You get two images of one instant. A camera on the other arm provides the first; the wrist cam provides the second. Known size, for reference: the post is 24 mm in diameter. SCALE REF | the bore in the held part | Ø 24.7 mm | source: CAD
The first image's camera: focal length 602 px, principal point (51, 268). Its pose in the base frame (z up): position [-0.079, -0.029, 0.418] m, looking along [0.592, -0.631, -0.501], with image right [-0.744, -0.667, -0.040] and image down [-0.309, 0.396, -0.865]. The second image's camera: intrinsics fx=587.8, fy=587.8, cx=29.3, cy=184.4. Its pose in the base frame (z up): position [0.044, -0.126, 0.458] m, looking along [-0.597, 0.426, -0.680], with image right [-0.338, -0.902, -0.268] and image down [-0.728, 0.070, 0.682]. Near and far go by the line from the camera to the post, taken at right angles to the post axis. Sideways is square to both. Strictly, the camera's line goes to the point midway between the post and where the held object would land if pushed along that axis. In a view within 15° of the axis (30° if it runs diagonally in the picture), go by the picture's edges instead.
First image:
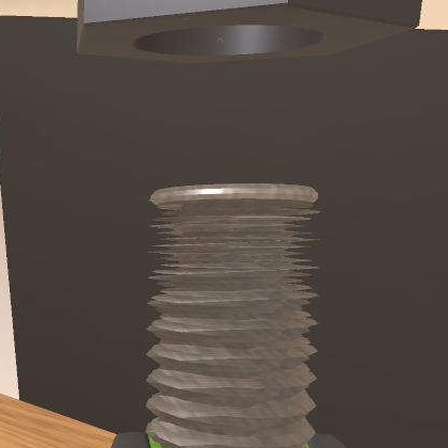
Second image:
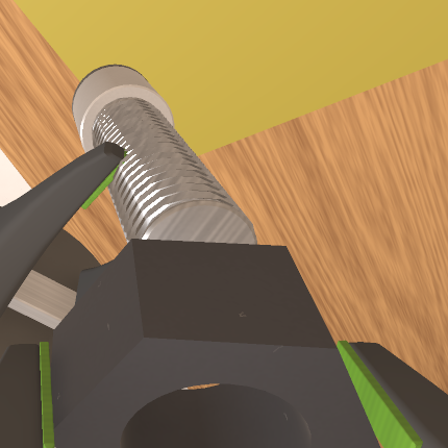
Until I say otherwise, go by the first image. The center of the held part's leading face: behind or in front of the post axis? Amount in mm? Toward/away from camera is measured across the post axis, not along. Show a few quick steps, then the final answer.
The first image: leading end at (224, 42), post at (231, 191)
The second image: leading end at (189, 337), post at (198, 257)
Let g be the gap along the axis, d the offset away from the first image's camera, and s the offset to the right in the first image
s ≈ -1.3 mm
In the first image it looks 19.6 mm out along the axis: 1.0 g - 0.09 d = 19.6
In the second image it looks -7.5 mm across the axis (right is positive): 0.98 d + 0.22 s = -7.5
Solving: g = 18.9 mm, d = -7.4 mm
=> in front, 7.4 mm

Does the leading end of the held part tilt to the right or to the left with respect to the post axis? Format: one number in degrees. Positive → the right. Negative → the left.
-3

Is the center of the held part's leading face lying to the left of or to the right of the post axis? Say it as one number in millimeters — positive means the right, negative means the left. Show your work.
Leading end at (224, 42), post at (231, 191)
Gap along the axis ≈ 19.0 mm
Pushed straight on, it lands at (221, 186)
Its miss has a component of 9.6 px to the left
Scale that way ≈ 7.45 px/mm
Offset = 9.6 / 7.45 = 1.3 mm
=> -1.3

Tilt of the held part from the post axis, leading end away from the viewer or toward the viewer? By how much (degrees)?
away, 9°

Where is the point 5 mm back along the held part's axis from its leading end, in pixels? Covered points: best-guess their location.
(227, 2)

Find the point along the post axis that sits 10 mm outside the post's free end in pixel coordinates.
(232, 121)

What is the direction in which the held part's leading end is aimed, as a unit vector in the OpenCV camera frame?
[-0.01, 0.98, 0.21]

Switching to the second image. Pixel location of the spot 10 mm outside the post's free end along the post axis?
(213, 285)

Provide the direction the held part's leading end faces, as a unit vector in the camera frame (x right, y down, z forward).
[0.08, -0.50, 0.86]

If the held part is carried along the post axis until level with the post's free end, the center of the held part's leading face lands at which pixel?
(163, 276)
